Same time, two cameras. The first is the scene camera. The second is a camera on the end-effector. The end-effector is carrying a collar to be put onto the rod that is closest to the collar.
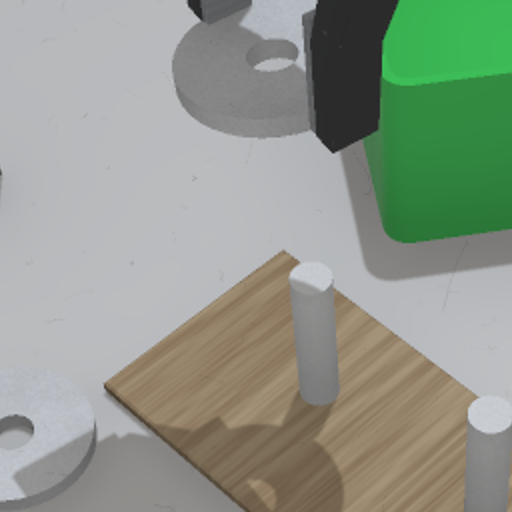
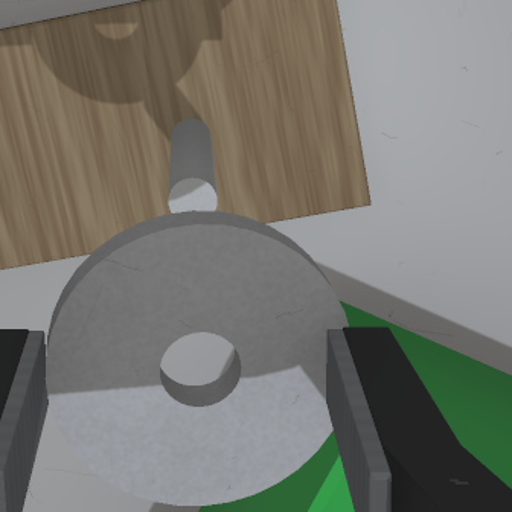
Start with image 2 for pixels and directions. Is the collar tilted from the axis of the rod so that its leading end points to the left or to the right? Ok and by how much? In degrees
left, 6 degrees

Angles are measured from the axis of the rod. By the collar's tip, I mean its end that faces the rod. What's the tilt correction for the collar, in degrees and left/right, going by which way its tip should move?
6° right
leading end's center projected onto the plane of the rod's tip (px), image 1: [295, 287]
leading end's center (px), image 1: [275, 74]
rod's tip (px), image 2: [192, 201]

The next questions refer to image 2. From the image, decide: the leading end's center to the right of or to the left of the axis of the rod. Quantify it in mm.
0 mm
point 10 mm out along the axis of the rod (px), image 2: [193, 221]
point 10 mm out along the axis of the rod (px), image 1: [308, 247]

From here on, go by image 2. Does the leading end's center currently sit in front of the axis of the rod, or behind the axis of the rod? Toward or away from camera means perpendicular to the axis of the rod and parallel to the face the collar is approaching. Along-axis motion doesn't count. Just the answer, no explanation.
in front
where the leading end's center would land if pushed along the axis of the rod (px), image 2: [191, 180]
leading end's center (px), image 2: [195, 350]
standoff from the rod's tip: 61 mm
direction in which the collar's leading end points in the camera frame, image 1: [0.07, 0.69, 0.72]
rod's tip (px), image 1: [310, 278]
